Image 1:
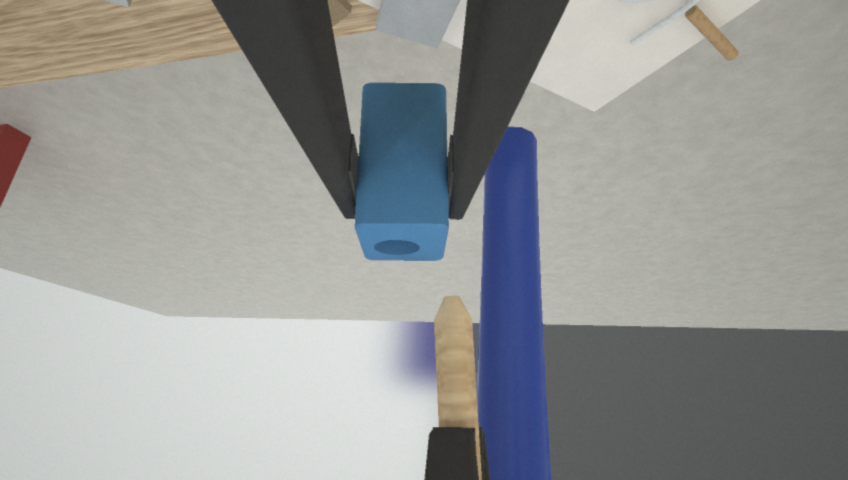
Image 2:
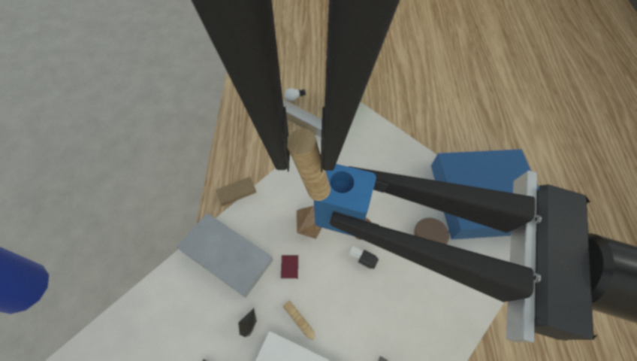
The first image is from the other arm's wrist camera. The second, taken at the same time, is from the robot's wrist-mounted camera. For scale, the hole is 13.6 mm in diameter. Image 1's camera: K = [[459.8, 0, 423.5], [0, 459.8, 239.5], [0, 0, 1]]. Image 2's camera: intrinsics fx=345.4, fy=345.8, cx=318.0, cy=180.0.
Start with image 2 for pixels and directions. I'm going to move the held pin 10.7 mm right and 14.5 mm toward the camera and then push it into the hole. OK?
No. That move goes the wrong way. Swing the held pin's back end 8.1° right, pivoting on its tip. Shift the held pin 10.7 mm right and 14.5 mm away from the camera. Then push it straight in.
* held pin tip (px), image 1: (451, 296)
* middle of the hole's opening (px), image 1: (396, 247)
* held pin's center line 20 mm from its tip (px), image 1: (455, 365)
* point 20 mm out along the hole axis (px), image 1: (395, 315)
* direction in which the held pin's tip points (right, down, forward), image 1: [-0.04, -0.98, 0.21]
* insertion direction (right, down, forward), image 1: [0.00, -0.94, 0.34]
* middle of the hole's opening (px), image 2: (342, 182)
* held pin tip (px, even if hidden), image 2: (321, 195)
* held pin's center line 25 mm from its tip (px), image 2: (312, 173)
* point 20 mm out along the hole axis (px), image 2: (344, 164)
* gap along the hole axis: 12.8 mm
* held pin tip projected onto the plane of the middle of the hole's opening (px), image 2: (321, 205)
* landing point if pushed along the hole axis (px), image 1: (450, 255)
